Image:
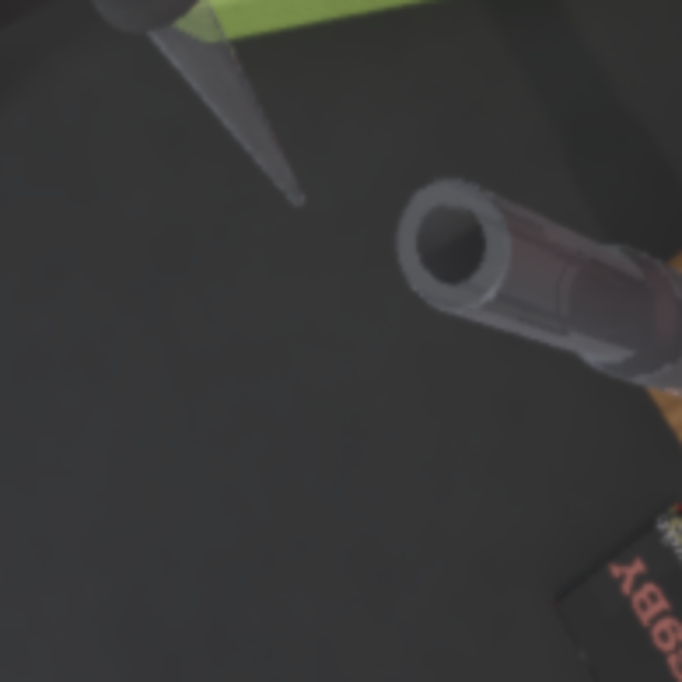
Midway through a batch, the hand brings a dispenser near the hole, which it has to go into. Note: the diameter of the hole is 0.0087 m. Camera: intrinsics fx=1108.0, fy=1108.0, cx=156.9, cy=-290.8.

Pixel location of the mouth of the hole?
(450, 242)
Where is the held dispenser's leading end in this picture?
(298, 199)
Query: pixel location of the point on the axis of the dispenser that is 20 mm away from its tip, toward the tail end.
(244, 117)
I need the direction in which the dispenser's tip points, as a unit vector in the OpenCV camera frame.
[0.37, 0.72, 0.58]
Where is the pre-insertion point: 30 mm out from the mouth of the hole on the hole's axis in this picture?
(310, 187)
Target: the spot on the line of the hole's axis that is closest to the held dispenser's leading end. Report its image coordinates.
(423, 232)
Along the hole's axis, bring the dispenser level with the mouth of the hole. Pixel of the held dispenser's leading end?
(326, 210)
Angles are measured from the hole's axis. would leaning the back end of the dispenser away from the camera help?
yes
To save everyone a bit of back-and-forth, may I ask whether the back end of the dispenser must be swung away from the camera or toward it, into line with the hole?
Away
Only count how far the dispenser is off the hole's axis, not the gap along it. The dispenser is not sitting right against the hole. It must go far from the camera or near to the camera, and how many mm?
Near to the camera, by 17 mm.
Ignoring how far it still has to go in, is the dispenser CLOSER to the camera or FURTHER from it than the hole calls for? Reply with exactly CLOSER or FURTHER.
FURTHER
